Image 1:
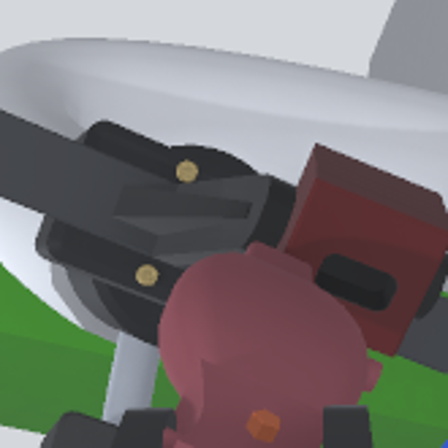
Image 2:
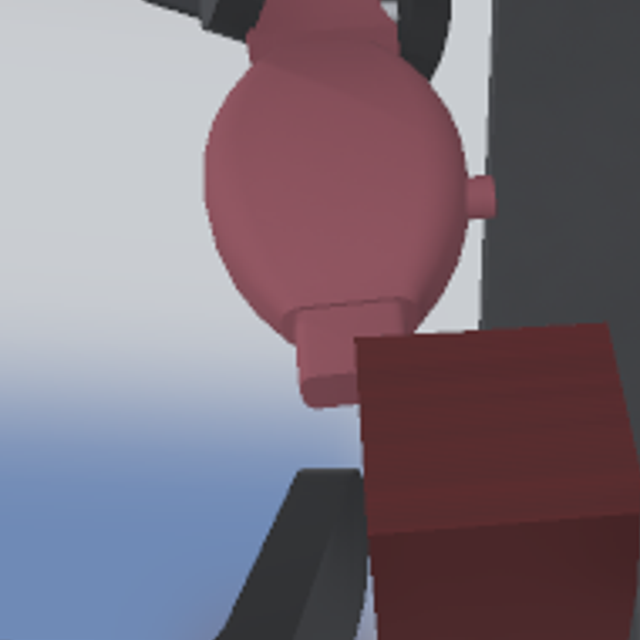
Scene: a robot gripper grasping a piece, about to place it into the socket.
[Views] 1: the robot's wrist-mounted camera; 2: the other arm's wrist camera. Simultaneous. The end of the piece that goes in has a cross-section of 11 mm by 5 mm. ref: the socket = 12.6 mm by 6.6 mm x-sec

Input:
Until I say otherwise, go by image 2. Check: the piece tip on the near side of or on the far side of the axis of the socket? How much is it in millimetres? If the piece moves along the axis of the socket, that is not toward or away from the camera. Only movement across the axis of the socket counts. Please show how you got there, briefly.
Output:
Image 2: tip at (357, 388), socket at (488, 395)
Image 1: tip at (277, 265), socket at (356, 283)
Let g be the gap along the axis, d the offset away from image 2's camera, and s the offset to the right in image 2
s ≈ -12.6 mm
In image 2 it looks 2.5 mm out along the axis: 0.75 g - 0.66 d - 0.04 s = 2.5
In image 1 it looks -12.1 mm across the axis (right is positive): 0.53 d + 0.85 s = -12.1
Solving: g = 0.4 mm, d = -2.6 mm
Answer: Near side, 2.6 mm
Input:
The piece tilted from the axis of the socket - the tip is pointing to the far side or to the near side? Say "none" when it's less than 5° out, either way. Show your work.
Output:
Tip at (357, 388)
50 mm back along its center line: (326, 70)
If it were straight, that would be at (336, 78)
The difference has a component of 8.7 px to the near side
At about 7.21 px/mm, that's 8.7 / 7.21 = 1.2 mm
Its tail end leans asin(1.2 / 50) = 1° that way, so its tip points to the far side
Answer: none
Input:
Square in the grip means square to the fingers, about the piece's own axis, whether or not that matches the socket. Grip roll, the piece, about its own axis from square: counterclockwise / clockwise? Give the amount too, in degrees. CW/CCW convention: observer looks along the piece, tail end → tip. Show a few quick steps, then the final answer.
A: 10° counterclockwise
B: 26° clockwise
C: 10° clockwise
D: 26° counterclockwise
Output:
Across its tip, its midline runs from (303, 394) to (411, 382)
Square in the fingers, that would run from (305, 378) to (407, 398)
So it's rolled about 26° clockwise
Answer: B
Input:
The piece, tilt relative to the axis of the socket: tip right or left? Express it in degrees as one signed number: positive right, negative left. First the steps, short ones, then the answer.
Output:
Tip at (357, 388)
50 mm back along its center line: (326, 70)
If it were straight, that would be at (336, 78)
The difference has a component of 8.1 px left
At about 8.53 px/mm, that's 8.1 / 8.53 = 0.9 mm
Its tail end leans asin(0.9 / 50) = 1° that way, so its tip points right
Answer: 1
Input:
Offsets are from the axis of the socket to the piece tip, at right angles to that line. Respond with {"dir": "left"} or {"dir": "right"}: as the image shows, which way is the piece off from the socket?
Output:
{"dir": "left"}
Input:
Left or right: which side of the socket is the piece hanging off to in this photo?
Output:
left
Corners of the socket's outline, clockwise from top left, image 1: (328, 250), (401, 279), (383, 314), (312, 286)
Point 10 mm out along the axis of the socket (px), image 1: (358, 306)
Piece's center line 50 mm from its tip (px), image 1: (254, 413)
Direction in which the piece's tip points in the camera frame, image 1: [0.04, -0.44, 0.90]
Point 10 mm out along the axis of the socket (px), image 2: (477, 324)
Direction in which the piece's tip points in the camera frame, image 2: [0.17, 0.79, -0.59]
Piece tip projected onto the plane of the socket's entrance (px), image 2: (357, 390)
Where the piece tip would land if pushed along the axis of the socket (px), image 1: (277, 265)
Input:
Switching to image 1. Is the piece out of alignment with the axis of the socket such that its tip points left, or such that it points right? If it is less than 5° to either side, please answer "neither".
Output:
neither
